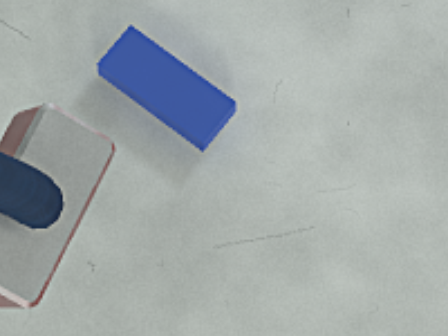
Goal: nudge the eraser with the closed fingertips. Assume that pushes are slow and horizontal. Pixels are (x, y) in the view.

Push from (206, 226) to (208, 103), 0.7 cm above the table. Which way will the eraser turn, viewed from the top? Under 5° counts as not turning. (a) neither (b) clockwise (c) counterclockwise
c

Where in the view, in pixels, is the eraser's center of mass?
(166, 88)

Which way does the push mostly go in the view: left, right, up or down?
up
